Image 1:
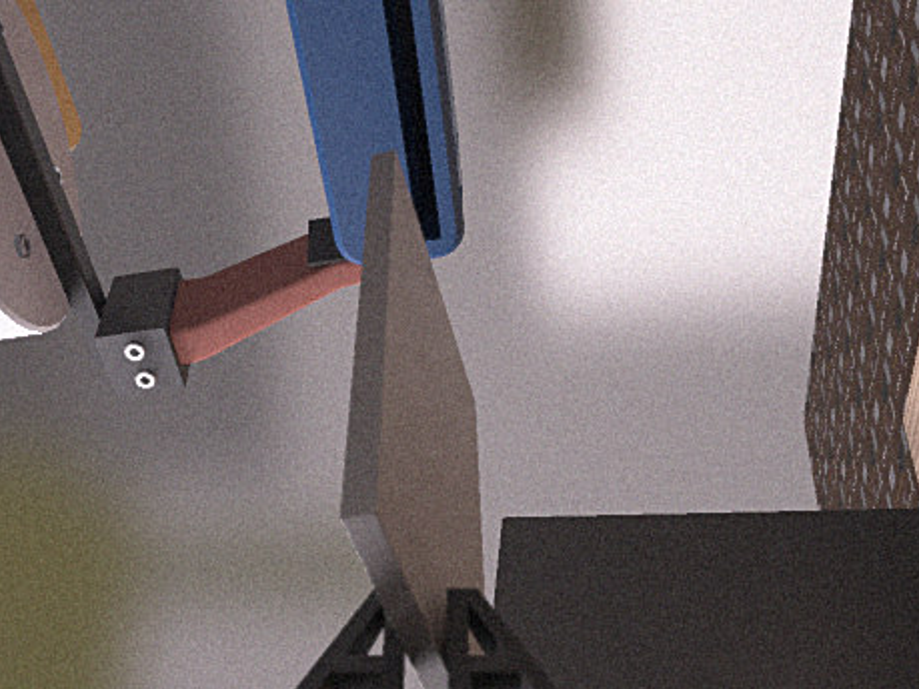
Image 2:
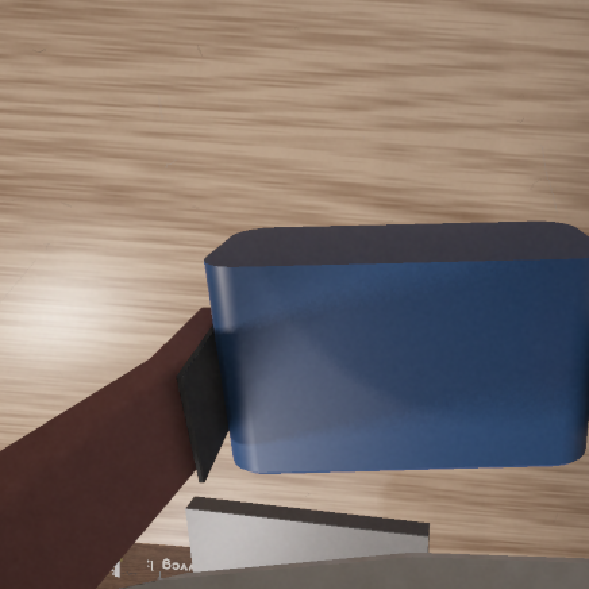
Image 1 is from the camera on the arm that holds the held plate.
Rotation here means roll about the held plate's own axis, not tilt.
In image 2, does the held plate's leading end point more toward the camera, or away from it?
toward
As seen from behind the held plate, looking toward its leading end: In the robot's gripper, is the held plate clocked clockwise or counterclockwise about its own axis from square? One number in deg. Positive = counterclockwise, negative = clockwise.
+15.6
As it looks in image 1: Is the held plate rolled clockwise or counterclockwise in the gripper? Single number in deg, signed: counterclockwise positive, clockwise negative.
+15.6
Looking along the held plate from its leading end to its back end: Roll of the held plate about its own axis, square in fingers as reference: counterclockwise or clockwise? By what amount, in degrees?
15.6° clockwise
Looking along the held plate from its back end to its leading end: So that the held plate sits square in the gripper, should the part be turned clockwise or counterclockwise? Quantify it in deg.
15.6° clockwise
